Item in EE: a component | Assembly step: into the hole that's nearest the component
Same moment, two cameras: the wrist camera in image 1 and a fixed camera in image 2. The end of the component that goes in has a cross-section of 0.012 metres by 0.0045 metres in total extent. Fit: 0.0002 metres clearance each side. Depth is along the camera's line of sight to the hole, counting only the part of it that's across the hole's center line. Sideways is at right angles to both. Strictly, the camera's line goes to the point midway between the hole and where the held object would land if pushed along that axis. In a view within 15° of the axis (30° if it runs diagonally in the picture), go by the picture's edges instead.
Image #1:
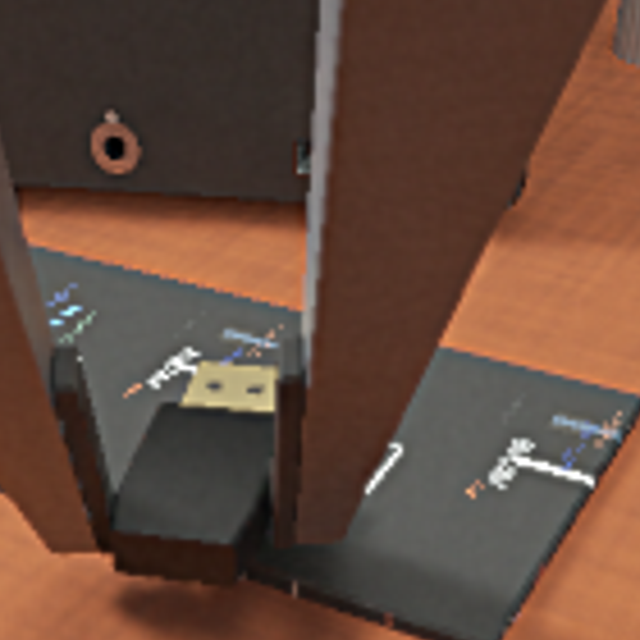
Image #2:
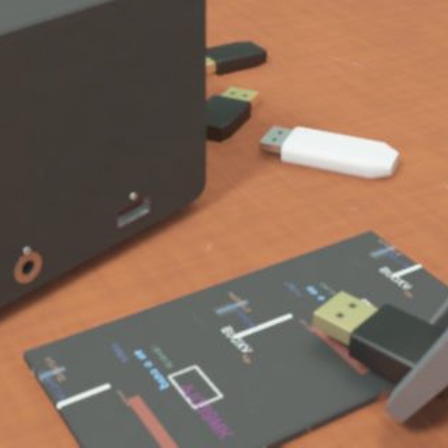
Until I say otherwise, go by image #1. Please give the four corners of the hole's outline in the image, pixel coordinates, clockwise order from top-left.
[296, 143], [370, 147], [369, 176], [296, 172]
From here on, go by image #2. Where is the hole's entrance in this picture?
[133, 211]
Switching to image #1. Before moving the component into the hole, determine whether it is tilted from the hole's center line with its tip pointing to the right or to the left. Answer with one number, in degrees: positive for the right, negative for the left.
0
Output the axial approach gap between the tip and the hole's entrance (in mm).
69.4
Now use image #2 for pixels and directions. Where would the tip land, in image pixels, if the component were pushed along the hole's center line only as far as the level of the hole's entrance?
[134, 211]
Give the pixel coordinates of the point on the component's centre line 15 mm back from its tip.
[377, 333]
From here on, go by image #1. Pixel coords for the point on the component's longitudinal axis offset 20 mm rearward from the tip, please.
[209, 468]
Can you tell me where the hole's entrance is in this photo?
[333, 159]
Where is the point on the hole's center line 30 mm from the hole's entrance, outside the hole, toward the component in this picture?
[300, 241]
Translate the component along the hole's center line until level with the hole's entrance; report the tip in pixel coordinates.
[333, 160]
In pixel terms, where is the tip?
[245, 379]
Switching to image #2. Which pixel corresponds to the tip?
[326, 308]
